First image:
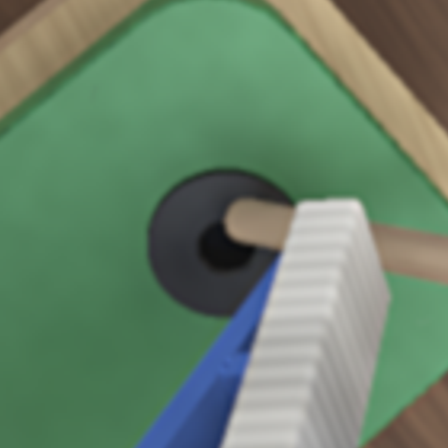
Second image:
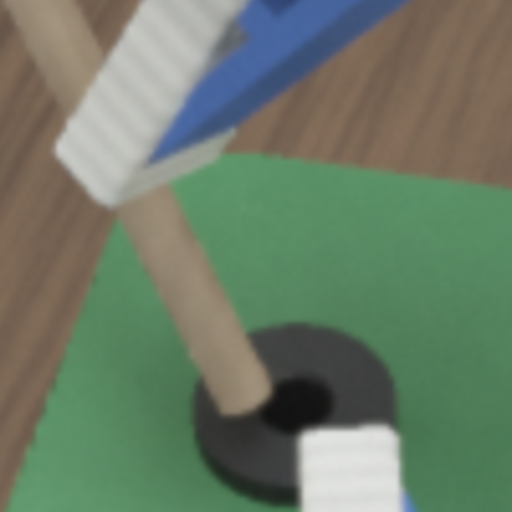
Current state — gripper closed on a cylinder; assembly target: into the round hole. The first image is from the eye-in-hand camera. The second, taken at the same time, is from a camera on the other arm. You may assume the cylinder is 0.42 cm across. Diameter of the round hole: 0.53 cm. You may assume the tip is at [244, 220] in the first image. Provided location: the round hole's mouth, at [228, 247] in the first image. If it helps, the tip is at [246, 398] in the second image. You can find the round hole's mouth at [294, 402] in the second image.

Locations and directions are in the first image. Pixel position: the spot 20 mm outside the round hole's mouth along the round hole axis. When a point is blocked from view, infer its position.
[235, 307]
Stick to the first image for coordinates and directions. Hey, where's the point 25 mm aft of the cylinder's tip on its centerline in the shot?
[412, 253]
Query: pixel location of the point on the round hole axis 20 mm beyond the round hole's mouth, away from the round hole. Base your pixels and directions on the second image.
[280, 213]
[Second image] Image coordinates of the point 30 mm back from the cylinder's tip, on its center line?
[53, 27]
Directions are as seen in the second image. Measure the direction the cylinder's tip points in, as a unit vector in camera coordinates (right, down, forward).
[0.41, 0.78, 0.48]
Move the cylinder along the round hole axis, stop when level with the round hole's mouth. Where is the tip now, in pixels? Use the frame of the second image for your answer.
[247, 409]
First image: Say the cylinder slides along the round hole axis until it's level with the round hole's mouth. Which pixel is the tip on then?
[244, 217]
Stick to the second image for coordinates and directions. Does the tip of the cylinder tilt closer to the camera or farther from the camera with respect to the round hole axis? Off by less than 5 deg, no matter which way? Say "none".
closer
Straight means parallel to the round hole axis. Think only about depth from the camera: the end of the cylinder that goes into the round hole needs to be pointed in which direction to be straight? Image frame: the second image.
Away from the camera
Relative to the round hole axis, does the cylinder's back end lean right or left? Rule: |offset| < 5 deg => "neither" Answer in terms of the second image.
left
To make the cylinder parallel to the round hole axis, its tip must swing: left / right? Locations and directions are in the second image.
left
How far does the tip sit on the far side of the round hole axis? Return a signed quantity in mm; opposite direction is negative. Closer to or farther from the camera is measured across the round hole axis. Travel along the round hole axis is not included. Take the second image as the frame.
0
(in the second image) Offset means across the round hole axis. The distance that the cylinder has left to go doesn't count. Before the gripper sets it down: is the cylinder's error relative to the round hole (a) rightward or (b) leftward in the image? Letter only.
b
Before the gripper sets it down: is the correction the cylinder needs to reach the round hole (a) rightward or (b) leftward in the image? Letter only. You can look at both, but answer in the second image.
a
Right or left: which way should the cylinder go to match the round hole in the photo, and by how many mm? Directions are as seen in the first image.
Left, 2 mm
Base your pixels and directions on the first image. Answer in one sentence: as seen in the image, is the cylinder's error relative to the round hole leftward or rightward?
Its error is rightward.
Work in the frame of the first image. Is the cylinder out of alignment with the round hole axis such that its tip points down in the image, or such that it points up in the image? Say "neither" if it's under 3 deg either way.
neither
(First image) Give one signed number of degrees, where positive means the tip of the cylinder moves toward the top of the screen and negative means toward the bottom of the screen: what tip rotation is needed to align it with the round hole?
2
